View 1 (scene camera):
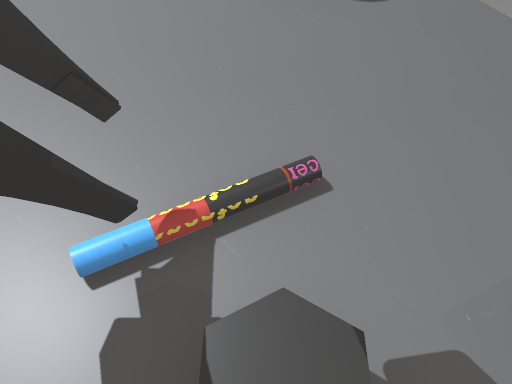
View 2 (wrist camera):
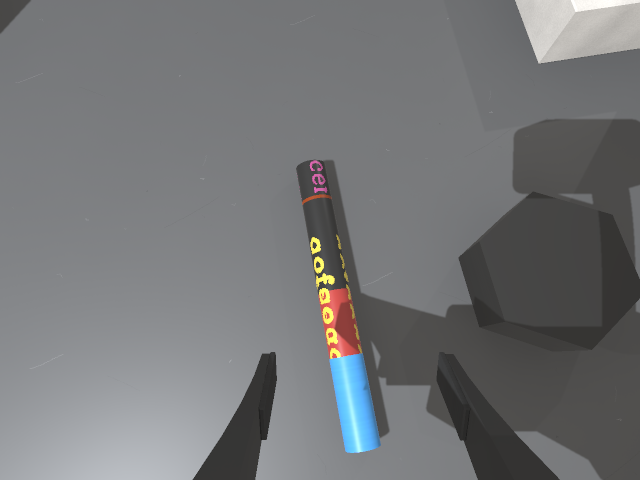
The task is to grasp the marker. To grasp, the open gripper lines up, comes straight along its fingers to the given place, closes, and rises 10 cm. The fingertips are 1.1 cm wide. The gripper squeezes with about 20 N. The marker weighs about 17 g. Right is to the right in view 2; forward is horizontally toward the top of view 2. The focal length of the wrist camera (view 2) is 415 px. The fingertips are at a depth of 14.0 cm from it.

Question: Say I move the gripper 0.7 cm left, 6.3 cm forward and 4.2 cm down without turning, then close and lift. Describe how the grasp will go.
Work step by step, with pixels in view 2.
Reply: Open fingertips: (276, 226) and (390, 225)
Their height above the table: 2.5 cm
Way in: clear.
Between the pads: nothing. They close 0.6 cm short of it.
Answer: The fingers miss it, and close on air.
